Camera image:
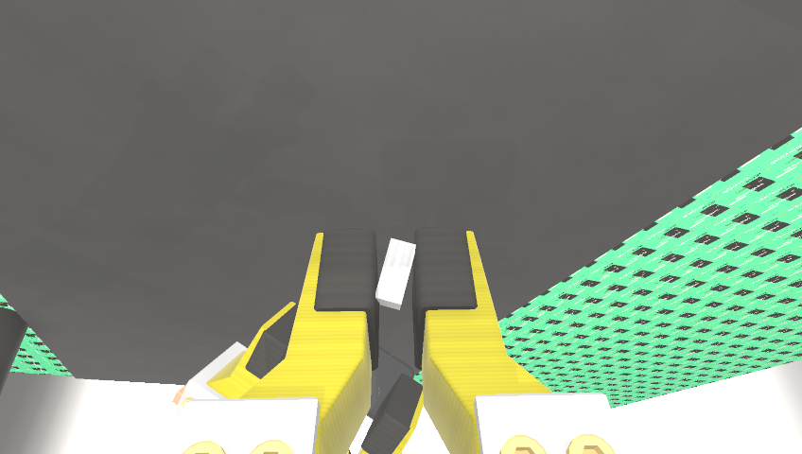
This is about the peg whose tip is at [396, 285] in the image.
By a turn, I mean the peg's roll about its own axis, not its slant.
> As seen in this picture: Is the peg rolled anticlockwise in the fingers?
no

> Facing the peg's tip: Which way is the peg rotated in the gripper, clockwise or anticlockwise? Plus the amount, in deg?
anticlockwise, 16°

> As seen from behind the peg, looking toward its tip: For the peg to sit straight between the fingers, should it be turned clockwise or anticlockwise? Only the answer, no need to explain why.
anticlockwise
